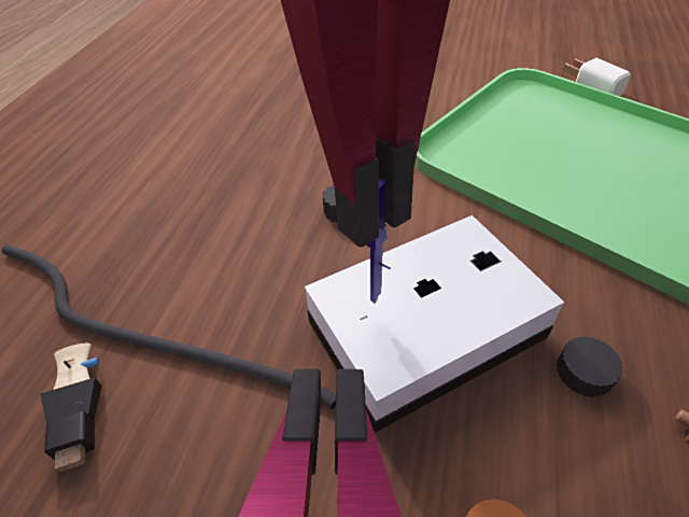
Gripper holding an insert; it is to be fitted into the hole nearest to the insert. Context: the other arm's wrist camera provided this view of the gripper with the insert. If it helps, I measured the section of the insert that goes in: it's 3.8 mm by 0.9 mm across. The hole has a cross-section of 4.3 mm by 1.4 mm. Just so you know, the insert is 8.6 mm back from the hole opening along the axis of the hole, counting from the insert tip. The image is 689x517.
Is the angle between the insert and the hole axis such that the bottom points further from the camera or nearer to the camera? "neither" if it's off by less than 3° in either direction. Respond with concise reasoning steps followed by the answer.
Bottom at (375, 302)
30 mm back along its center line: (376, 258)
If it were straight, that would be at (376, 258)
The difference has a component of 0.0 px further from the camera
At about 1.8 px/mm, that's 0.0 / 1.8 = 0.0 mm
Its rear end leans asin(0.0 / 30) = 0° that way
=> neither

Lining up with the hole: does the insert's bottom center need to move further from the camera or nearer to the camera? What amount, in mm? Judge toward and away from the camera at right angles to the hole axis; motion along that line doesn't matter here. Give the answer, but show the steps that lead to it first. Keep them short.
Bottom at (375, 302), hole at (363, 317)
Gap along the axis ≈ 8.6 mm
Pushed straight in, it lands at (375, 313)
Its miss has a component of 4.5 px further from the camera
Scale that way ≈ 1.75 px/mm
Offset = 4.5 / 1.75 = 2.6 mm
=> Nearer, 2.6 mm
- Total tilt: 0°
